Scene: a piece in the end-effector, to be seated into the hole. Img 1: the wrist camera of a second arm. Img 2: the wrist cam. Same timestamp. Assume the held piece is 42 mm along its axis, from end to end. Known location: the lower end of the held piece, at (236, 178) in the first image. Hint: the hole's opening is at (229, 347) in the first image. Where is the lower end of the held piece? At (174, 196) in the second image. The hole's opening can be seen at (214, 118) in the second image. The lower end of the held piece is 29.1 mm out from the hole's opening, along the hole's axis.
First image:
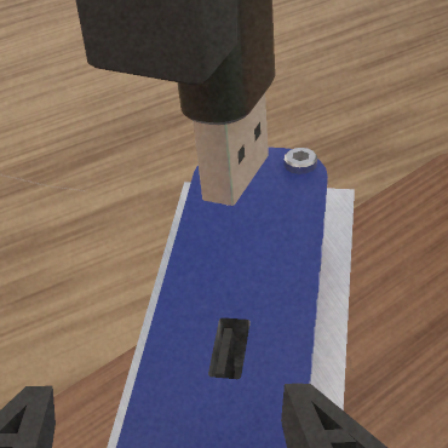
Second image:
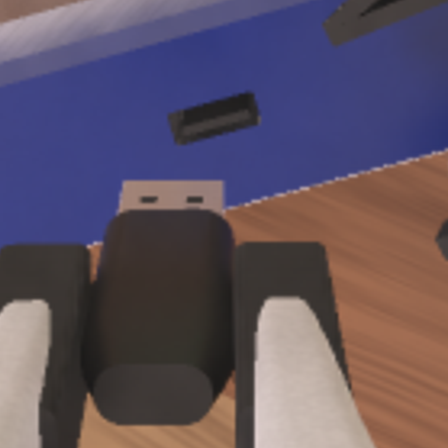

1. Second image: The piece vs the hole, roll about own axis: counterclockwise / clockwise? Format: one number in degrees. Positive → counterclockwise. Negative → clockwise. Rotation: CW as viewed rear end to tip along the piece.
-15.8
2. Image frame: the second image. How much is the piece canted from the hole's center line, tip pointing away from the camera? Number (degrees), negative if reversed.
-2.8
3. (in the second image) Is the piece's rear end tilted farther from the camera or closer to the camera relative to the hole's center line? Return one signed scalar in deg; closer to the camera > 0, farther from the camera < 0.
-2.8
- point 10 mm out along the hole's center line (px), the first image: (227, 302)
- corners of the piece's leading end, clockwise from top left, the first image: (238, 151), (269, 155), (233, 207), (201, 201)
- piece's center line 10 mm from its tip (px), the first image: (230, 109)
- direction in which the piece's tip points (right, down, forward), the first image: [0.12, 0.69, 0.71]
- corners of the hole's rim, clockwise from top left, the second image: (166, 114), (252, 90), (262, 123), (176, 147)
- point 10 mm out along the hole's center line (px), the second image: (213, 143)
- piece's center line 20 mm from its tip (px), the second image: (165, 276)
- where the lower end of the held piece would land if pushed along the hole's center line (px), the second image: (183, 117)
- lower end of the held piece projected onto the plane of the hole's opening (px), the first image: (241, 328)
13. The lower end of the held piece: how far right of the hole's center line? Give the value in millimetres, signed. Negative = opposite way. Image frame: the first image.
2
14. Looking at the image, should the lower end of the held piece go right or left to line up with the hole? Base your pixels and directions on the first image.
left
